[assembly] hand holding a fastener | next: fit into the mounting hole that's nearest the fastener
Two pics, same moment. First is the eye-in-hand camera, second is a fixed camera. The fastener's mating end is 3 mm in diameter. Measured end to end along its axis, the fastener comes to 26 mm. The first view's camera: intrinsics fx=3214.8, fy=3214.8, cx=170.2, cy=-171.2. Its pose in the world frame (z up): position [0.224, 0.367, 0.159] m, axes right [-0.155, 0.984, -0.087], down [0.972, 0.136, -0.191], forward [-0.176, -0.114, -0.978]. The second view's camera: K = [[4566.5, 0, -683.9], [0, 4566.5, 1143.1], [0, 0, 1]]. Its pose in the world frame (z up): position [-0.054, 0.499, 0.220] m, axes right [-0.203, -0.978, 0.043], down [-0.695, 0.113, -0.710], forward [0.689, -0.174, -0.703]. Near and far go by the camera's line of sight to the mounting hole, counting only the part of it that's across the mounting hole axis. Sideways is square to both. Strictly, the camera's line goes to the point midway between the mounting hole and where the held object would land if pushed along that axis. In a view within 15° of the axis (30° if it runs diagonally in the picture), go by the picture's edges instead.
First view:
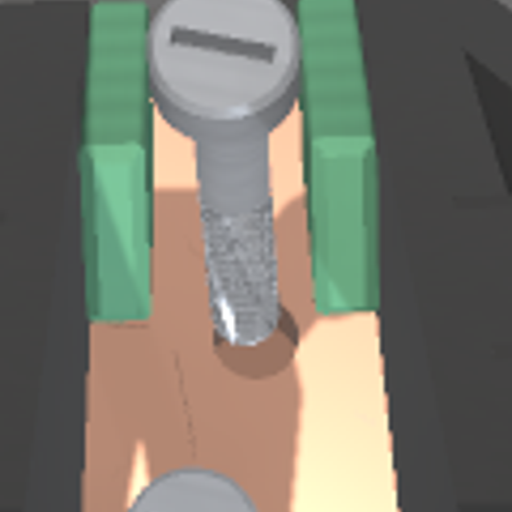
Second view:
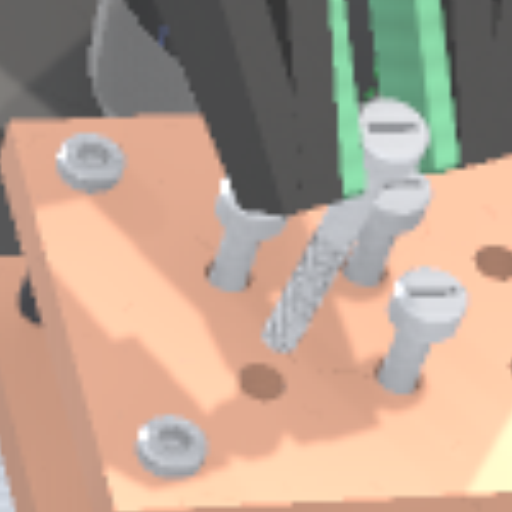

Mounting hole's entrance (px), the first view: (256, 337)
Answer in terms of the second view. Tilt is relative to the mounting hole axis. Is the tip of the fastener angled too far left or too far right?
Too far left
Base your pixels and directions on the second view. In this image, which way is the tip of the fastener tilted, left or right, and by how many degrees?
Left, 5 degrees
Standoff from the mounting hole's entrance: 5 mm
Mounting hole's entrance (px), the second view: (261, 382)
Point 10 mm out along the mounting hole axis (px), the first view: (254, 272)
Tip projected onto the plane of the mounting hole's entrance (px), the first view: (246, 343)
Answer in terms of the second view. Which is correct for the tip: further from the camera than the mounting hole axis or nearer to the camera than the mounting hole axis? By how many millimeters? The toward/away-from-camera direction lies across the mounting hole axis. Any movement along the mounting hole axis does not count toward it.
Further, 1 mm
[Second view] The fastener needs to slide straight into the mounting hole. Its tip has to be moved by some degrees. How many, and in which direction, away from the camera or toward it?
4 degrees, toward the camera.
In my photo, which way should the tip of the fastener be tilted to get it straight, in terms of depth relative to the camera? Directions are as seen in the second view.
Toward the camera
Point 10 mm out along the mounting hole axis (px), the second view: (294, 295)
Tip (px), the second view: (279, 338)
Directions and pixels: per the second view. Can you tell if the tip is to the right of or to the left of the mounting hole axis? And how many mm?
0 mm
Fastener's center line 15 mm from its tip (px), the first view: (233, 169)
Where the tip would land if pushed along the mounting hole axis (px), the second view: (264, 378)
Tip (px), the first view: (245, 314)
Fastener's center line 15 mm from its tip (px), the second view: (344, 219)
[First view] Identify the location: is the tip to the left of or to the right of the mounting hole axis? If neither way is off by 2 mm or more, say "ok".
ok
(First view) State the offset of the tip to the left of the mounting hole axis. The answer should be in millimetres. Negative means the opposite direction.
0
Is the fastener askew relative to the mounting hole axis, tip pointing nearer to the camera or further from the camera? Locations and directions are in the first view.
Nearer
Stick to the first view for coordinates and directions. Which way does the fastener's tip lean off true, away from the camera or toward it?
Toward
